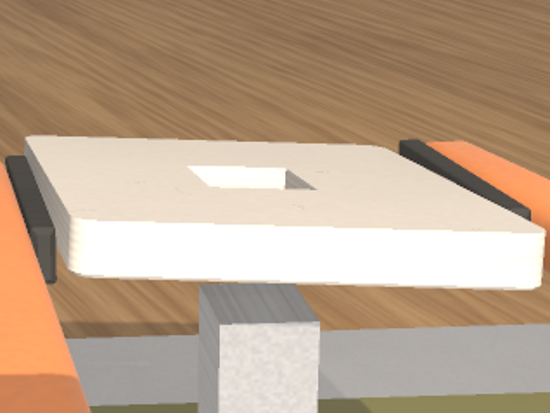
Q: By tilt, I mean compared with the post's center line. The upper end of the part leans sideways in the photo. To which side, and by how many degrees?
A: Right, 2.1°

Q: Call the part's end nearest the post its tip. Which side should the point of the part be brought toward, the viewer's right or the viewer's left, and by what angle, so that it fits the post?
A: The viewer's right, 2.1°

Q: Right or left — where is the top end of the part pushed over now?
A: It is pushed over to the right.

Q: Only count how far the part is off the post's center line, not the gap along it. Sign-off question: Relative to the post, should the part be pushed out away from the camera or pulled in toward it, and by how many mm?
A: Out away from the camera, 1.0 mm

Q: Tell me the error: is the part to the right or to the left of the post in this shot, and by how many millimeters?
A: To the left, 1.0 millimeters

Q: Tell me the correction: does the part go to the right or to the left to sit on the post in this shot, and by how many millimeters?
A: To the right, 1.0 millimeters

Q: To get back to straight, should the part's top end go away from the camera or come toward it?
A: Toward

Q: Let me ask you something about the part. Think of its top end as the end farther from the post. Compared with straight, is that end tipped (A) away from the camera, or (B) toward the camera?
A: A
